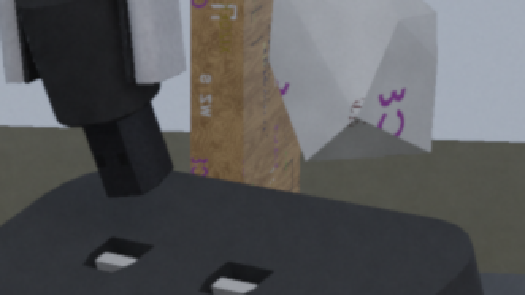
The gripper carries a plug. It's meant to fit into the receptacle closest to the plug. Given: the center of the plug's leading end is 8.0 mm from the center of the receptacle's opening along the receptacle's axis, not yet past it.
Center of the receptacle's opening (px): (115, 254)
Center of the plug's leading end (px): (137, 184)
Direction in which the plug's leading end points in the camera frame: [0.32, 0.85, 0.40]
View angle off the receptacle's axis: 63°
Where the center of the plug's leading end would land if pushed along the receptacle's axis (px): (152, 235)

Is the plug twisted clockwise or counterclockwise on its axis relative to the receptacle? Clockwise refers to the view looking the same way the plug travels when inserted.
Counterclockwise

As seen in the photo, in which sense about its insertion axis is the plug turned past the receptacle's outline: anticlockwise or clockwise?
anticlockwise

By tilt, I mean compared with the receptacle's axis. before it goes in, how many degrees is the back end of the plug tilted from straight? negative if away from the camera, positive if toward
-4°

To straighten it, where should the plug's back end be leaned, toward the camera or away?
It should be leaned toward the camera.

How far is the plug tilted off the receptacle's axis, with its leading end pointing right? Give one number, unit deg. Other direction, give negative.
3

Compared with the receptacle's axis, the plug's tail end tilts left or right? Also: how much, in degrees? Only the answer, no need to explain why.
Left, 3°

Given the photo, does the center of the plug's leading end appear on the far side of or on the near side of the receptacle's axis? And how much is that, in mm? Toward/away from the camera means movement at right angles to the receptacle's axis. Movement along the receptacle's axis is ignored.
Far side, 3 mm

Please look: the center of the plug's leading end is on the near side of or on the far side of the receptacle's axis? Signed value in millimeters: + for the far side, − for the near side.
3
